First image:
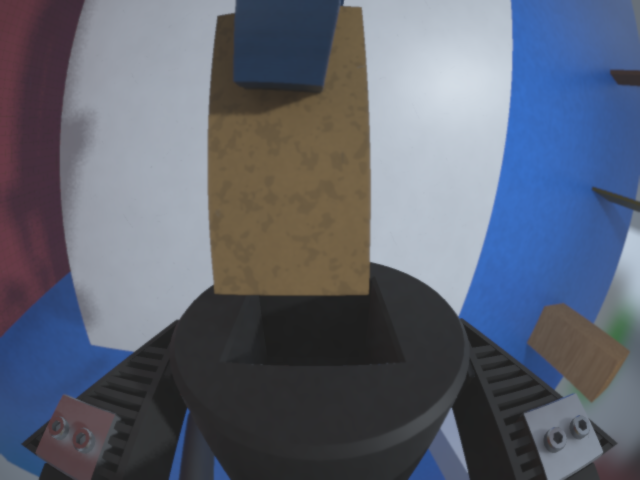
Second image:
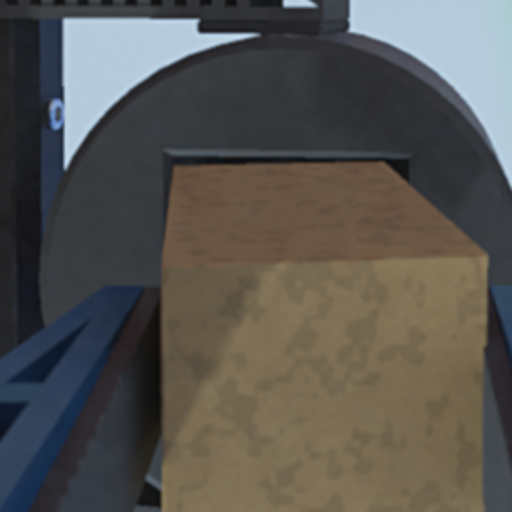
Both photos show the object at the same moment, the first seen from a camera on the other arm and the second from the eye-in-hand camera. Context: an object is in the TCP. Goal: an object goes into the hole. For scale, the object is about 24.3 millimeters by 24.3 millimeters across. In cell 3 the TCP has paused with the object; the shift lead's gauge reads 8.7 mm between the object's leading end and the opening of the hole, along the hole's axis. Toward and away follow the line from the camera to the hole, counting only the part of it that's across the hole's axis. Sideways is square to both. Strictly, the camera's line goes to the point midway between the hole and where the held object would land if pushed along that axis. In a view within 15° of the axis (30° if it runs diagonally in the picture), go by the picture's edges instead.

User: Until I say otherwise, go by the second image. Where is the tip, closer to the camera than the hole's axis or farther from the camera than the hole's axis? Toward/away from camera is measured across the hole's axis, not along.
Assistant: closer
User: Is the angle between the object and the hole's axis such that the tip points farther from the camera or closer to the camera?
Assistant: farther
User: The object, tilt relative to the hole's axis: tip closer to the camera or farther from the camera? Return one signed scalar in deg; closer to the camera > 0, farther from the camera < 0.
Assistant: -5.5
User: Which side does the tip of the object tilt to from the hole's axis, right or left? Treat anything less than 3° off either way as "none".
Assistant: left
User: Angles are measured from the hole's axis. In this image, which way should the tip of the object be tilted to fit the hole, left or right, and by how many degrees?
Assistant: Right, 10.4 degrees
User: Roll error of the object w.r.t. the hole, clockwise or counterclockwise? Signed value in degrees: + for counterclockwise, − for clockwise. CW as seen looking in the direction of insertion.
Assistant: 0.0
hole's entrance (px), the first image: (313, 311)
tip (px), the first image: (295, 274)
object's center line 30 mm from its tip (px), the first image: (293, 118)
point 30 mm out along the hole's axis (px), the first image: (311, 162)
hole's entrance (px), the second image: (288, 276)
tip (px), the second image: (280, 267)
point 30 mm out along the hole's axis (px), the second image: (250, 353)
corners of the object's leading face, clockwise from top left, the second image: (174, 166), (383, 161), (382, 365), (175, 375)
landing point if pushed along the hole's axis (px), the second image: (289, 250)
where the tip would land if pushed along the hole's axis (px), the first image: (297, 311)
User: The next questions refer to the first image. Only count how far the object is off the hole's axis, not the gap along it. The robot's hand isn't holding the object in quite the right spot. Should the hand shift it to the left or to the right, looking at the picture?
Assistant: It should shift it to the right.
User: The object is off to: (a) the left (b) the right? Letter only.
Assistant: a
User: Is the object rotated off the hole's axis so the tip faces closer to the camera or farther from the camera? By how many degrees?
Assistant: closer, 11.8°
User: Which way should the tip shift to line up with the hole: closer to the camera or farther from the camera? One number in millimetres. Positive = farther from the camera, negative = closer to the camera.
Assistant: -0.3
